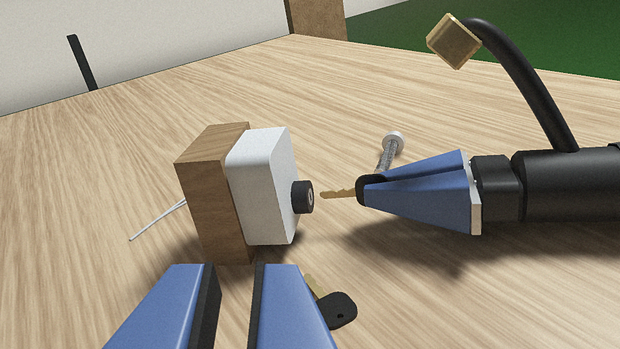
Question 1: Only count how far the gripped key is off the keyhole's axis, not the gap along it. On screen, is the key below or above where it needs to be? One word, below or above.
above
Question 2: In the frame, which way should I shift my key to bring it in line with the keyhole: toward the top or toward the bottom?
bottom
